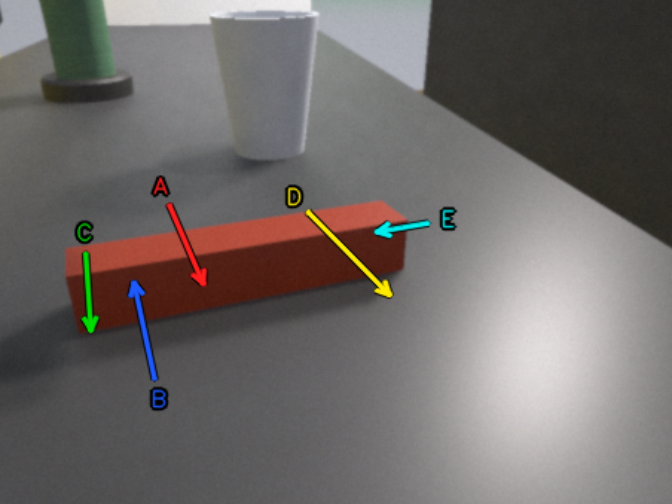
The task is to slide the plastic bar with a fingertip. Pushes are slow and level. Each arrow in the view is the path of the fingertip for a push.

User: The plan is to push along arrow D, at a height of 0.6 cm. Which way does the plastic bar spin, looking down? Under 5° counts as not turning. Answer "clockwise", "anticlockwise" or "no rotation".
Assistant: clockwise
